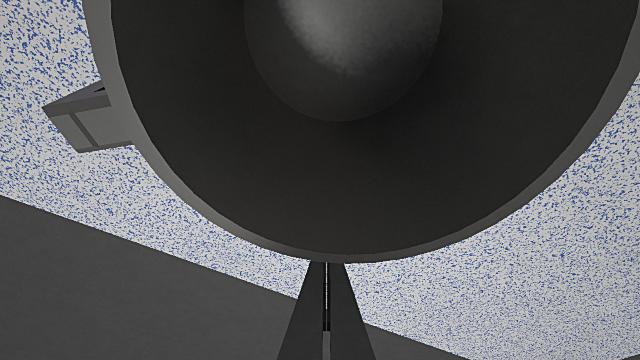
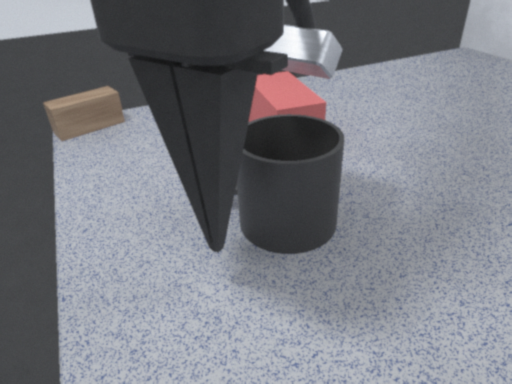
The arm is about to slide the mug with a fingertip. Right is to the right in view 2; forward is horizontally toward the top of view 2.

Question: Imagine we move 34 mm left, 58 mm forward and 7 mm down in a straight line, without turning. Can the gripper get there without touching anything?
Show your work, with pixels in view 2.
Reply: Path of the gripper's tip: [216, 249] to [180, 207]
Height above the table: 31 mm to 25 mm
Nothing is in the way.
Answer: Yes.
